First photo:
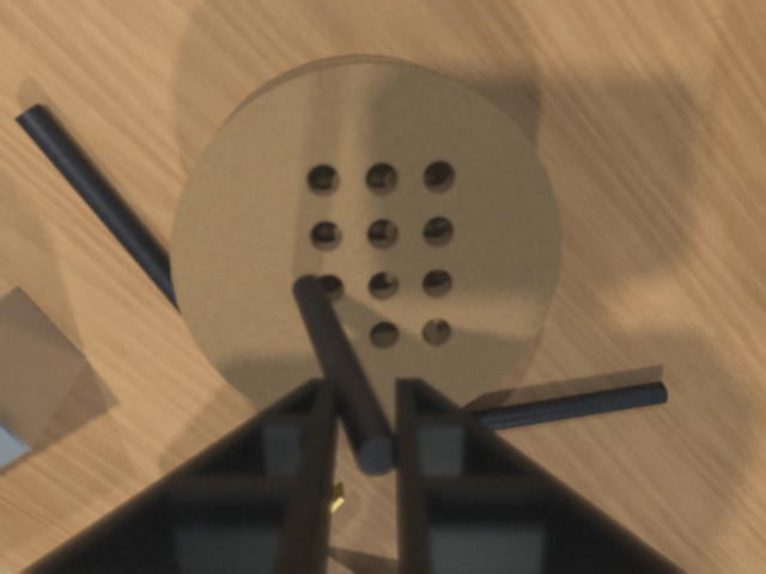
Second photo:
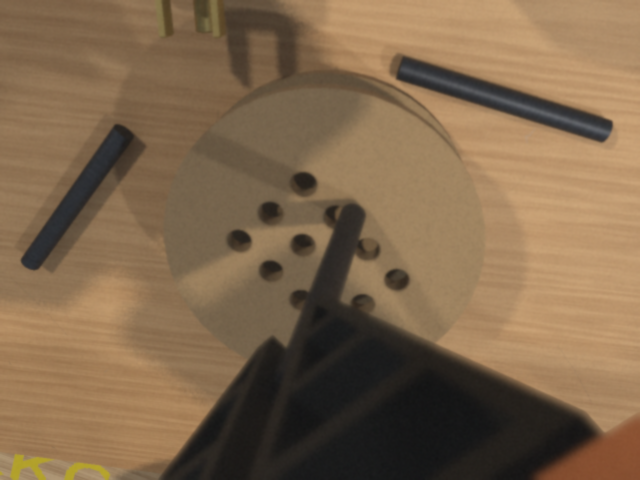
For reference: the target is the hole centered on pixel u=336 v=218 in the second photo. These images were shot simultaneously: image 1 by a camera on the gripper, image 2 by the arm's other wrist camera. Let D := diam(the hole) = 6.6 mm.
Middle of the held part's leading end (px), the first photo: (307, 288)
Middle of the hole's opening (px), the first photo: (329, 289)
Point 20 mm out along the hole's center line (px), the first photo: (331, 330)
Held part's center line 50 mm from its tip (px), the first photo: (364, 423)
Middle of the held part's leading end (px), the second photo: (353, 214)
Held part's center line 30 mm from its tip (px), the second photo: (328, 284)
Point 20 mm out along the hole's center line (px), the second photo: (331, 253)
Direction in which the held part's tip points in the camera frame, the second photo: [0.21, -0.51, 0.84]
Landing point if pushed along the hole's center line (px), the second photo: (353, 211)
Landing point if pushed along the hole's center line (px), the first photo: (307, 284)
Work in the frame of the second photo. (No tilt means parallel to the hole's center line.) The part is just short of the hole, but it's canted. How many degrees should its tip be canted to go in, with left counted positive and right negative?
+7°
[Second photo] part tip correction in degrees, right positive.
-7
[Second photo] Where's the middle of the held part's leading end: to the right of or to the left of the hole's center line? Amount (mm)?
Right, 4.1 mm
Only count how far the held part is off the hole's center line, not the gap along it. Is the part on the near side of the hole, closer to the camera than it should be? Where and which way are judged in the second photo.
Yes
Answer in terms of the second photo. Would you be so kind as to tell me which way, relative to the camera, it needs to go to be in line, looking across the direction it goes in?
Away from the camera
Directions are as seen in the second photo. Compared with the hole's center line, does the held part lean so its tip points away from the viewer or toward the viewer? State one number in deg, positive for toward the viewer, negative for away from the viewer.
6
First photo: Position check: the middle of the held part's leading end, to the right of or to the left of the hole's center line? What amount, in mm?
Left, 4.6 mm
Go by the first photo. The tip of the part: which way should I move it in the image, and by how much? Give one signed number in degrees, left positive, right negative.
-10°
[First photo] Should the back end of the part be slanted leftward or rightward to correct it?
It should be slanted leftward.
